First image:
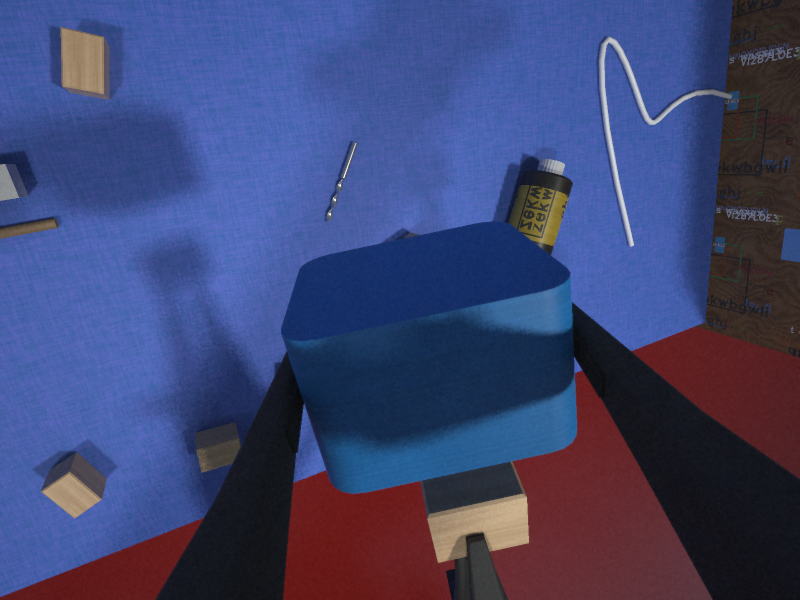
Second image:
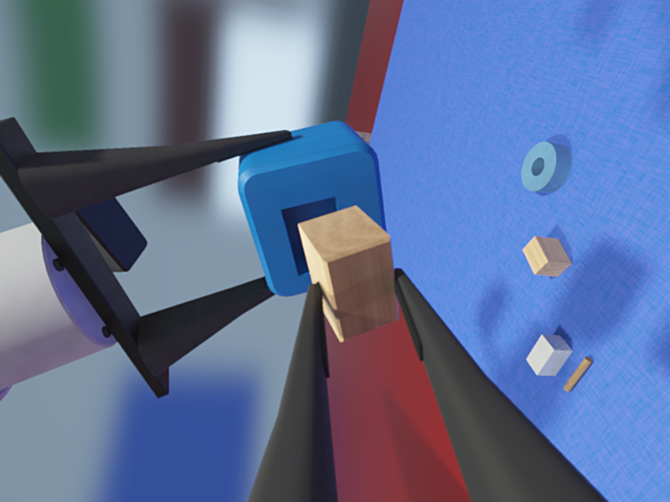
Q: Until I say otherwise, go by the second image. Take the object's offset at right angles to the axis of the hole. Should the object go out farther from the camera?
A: Yes
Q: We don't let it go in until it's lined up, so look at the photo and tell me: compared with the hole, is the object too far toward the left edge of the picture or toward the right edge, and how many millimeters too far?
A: Toward the right edge, 4.6 mm
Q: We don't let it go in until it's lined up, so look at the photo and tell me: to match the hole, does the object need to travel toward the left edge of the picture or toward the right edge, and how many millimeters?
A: Toward the left edge, 4.6 mm
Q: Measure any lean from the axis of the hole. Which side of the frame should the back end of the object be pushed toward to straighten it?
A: Left
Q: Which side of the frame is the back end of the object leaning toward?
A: Right
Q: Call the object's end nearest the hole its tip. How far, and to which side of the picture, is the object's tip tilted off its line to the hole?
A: 9° to the left
